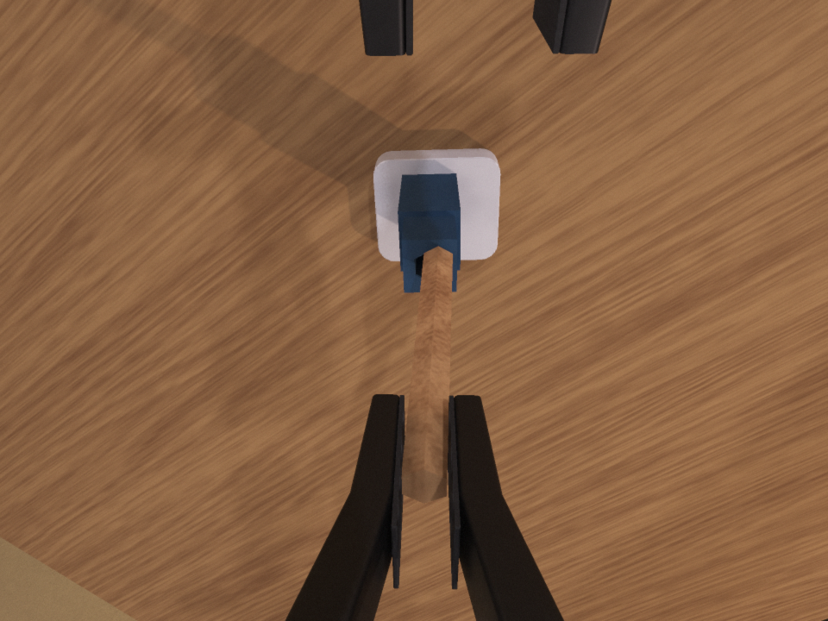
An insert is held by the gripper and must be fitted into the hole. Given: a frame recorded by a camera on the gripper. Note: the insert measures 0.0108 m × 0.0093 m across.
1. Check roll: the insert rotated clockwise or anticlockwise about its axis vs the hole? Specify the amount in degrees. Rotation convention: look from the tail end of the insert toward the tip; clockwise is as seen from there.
Clockwise, 2 degrees
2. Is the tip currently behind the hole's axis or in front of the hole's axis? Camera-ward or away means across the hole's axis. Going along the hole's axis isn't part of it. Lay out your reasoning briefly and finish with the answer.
Tip at (438, 260), hole at (429, 266)
Gap along the axis ≈ 0.5 mm
Pushed straight in, it lands at (438, 259)
Its miss has a component of 6.7 px toward the viewer
Scale that way ≈ 2.72 px/mm
Offset = 6.7 / 2.72 = 2.5 mm
Answer: In front
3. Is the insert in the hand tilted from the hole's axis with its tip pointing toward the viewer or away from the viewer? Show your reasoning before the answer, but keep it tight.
Tip at (438, 260)
50 mm back along its center line: (432, 359)
If it were straight, that would be at (440, 349)
The difference has a component of 10.6 px away from the viewer
At about 3.18 px/mm, that's 10.6 / 3.18 = 3.3 mm
Its tail end leans asin(3.3 / 50) = 4° that way, so its tip points toward the viewer
Answer: Toward
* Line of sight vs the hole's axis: 27 degrees
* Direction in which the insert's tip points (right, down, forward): [0.07, -0.57, 0.82]
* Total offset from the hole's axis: 3.7 mm
